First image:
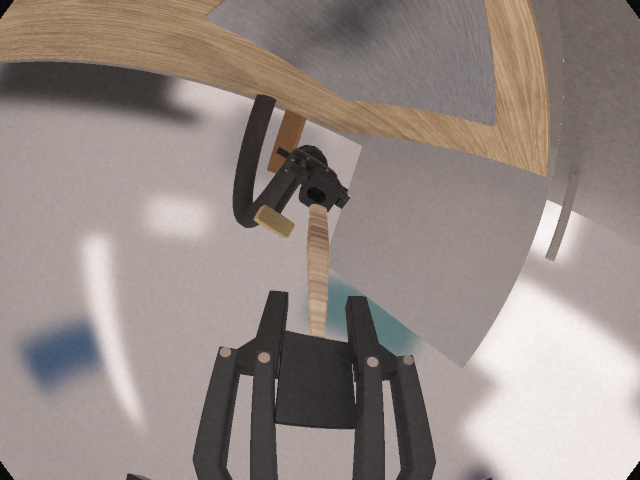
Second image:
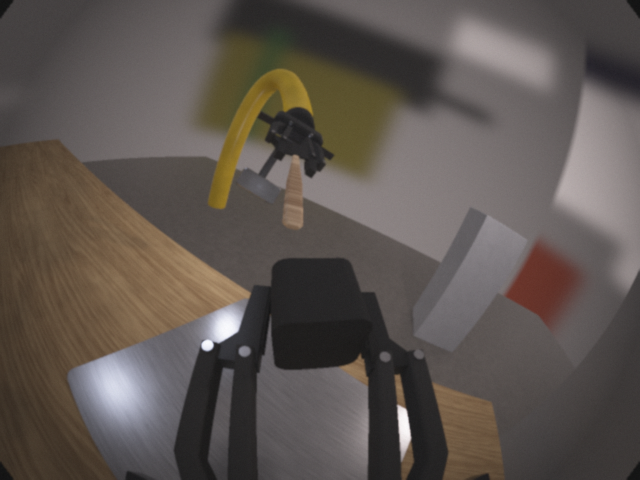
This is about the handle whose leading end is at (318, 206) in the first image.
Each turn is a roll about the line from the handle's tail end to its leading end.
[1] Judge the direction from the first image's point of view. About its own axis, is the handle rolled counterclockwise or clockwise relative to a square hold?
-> Clockwise

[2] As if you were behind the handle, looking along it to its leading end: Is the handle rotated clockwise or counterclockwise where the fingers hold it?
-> Clockwise

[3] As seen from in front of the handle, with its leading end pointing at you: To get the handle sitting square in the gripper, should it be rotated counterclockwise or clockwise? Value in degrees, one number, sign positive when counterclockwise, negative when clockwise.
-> -15

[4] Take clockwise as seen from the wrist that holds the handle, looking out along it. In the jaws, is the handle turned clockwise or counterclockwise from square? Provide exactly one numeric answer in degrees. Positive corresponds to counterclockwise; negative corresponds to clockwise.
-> -15
